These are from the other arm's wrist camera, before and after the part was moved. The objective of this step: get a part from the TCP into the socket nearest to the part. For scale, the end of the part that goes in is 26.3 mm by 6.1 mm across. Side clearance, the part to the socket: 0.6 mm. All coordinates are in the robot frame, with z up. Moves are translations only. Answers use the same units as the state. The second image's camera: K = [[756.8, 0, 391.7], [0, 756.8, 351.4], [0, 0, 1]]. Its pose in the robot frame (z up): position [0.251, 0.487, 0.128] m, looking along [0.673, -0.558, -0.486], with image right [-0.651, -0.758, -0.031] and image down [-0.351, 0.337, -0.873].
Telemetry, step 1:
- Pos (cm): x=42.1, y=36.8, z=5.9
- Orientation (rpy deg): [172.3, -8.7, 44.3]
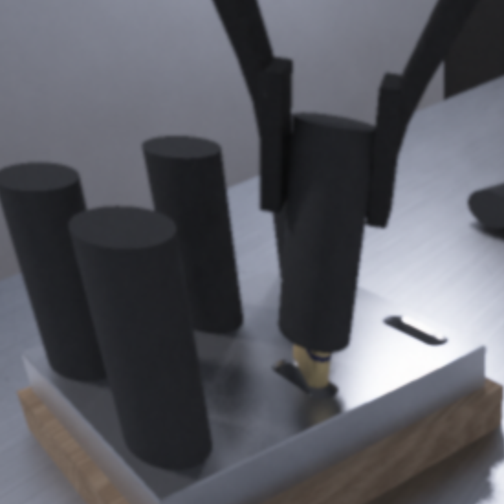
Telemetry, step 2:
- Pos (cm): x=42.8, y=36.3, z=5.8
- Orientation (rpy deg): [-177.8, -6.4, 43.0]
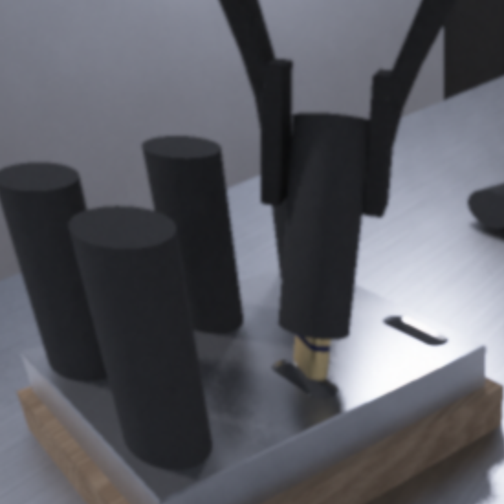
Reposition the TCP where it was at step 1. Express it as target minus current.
x=-0.7, y=0.5, z=0.1
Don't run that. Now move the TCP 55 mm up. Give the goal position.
x=42.8, y=36.3, z=11.3
